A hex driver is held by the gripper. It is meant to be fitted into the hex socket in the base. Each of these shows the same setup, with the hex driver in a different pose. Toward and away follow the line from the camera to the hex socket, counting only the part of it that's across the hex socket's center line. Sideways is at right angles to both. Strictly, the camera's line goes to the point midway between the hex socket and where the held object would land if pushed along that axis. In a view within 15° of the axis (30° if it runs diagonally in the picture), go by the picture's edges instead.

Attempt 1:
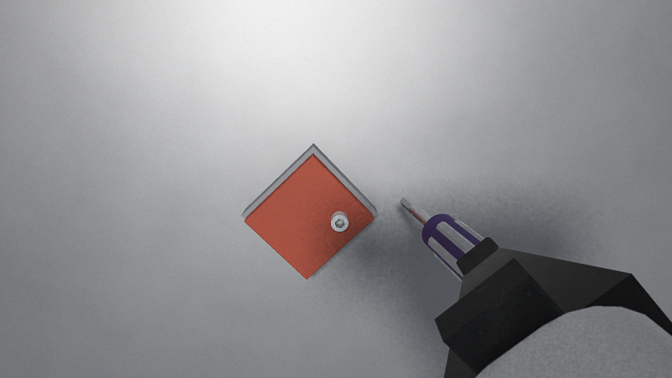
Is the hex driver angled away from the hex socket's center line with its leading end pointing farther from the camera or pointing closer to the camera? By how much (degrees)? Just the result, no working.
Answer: closer, 10.3°
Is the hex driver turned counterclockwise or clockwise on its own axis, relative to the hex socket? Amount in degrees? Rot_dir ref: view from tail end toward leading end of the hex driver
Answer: counterclockwise, 10.6°
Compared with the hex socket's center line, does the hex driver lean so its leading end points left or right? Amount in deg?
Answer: left, 9.8°
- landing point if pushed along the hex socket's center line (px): (403, 199)
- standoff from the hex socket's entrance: 2.3 mm

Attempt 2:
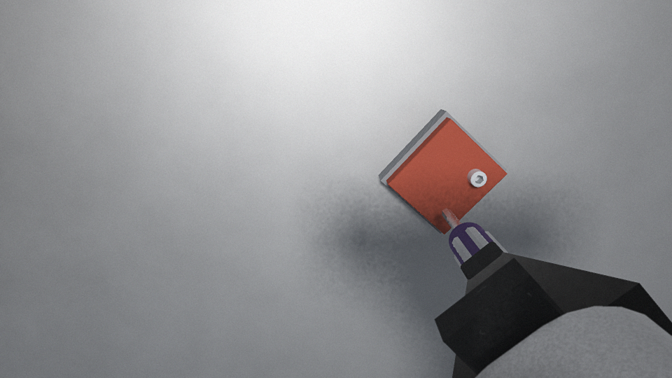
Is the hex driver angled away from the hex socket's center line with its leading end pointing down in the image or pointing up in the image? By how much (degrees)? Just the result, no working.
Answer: 0.0°
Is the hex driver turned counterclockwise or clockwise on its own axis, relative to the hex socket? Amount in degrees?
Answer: clockwise, 14.0°
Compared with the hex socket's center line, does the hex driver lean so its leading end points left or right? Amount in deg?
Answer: 0.0°
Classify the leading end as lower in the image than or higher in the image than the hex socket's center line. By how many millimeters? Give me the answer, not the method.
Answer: lower, 10.7 mm
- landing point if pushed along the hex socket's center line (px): (435, 199)
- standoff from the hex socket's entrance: 21.3 mm

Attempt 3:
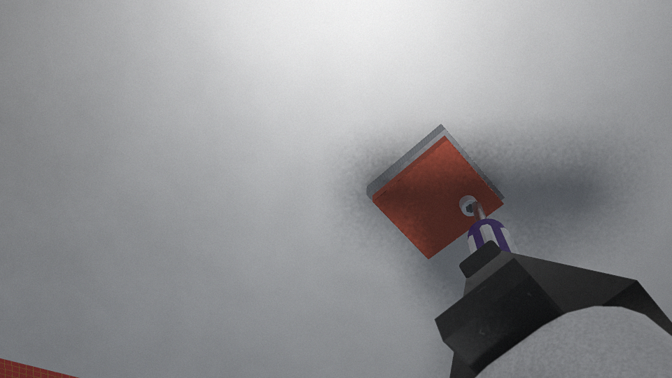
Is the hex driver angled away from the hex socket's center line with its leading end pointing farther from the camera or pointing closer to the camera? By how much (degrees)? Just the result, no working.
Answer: farther, 3.8°
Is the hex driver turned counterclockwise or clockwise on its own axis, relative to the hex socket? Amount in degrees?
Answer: 0.0°
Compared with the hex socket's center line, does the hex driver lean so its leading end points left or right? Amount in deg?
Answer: right, 4.4°
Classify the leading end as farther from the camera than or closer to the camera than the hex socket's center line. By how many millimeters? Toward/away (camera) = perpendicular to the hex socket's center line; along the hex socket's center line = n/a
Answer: closer, 0.3 mm
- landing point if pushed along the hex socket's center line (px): (475, 205)
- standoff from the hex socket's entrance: 0.4 mm

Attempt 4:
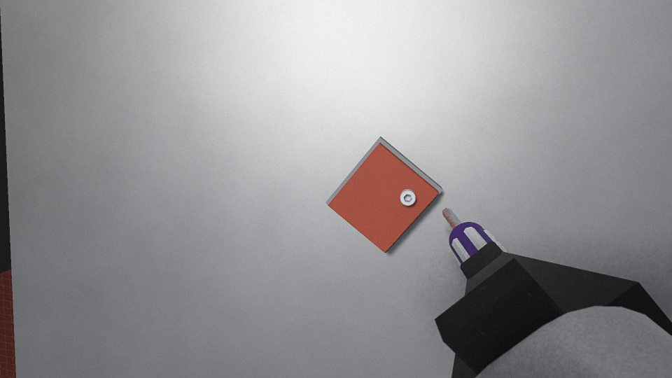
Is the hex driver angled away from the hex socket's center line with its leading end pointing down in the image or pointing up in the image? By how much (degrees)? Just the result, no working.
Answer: up, 6.5°
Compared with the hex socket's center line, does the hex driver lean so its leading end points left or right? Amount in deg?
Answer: left, 8.4°
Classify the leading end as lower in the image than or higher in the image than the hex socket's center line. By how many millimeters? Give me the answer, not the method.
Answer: lower, 0.7 mm
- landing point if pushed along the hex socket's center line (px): (440, 200)
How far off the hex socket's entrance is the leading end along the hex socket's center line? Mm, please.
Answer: Unclear when looking along the axis: probably 11 to 36 mm. A look from the side would settle it.

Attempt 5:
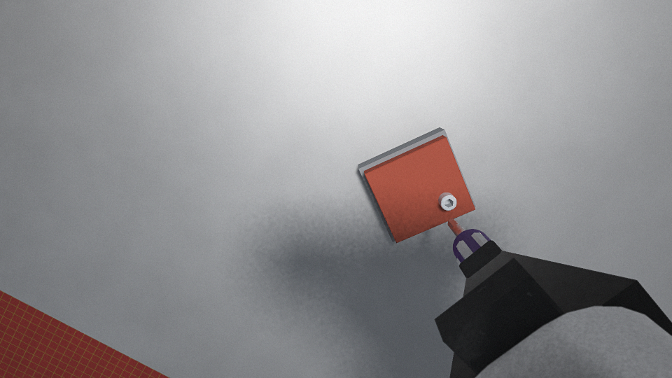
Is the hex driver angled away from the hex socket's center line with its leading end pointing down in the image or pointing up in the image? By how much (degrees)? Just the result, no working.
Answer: down, 2.0°
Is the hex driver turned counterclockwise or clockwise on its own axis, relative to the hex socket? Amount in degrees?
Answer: counterclockwise, 0.5°
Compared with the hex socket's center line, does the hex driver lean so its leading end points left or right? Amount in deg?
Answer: right, 1.0°
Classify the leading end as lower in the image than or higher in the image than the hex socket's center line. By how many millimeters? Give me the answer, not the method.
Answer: lower, 3.6 mm
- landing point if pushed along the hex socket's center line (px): (442, 209)
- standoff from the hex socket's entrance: 21.2 mm

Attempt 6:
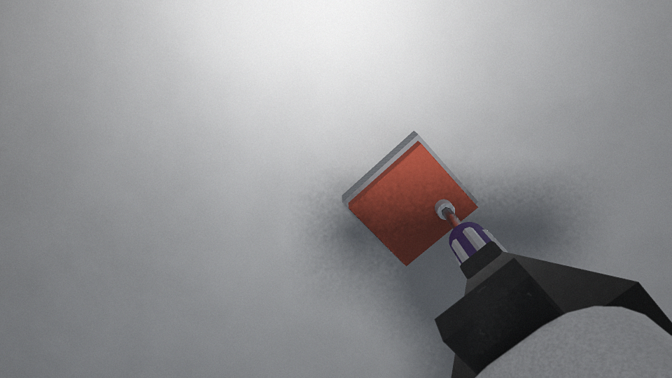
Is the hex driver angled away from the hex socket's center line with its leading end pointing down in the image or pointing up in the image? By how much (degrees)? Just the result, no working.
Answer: 0.0°
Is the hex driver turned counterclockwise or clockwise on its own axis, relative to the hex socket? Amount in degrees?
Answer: 0.0°
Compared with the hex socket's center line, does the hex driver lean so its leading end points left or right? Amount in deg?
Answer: 0.0°
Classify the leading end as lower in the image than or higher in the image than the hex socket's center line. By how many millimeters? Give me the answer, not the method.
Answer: 0.0 mm
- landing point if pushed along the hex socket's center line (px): (446, 211)
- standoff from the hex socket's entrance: 0.2 mm

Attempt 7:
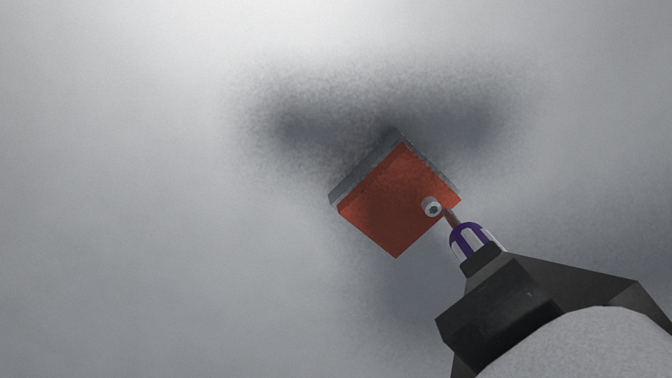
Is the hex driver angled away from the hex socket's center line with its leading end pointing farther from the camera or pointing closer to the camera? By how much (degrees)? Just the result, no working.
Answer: farther, 12.6°
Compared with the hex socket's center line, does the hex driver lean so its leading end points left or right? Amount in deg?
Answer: right, 0.3°
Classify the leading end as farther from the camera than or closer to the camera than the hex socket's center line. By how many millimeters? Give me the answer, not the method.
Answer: closer, 0.2 mm
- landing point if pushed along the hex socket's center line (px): (440, 204)
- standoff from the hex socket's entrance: 7.7 mm

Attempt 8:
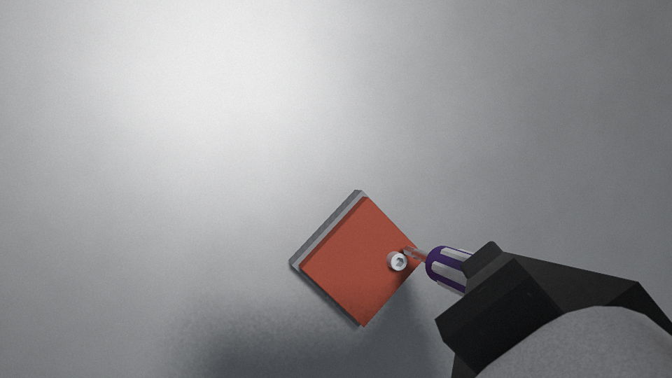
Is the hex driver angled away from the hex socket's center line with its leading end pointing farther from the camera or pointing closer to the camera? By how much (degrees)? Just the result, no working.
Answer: 0.0°
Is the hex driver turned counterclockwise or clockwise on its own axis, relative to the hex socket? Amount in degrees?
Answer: 0.0°
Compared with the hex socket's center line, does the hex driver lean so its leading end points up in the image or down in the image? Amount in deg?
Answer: 0.0°
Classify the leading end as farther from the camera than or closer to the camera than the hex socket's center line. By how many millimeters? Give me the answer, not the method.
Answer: farther, 0.5 mm
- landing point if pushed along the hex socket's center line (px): (405, 249)
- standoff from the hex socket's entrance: 1.6 mm
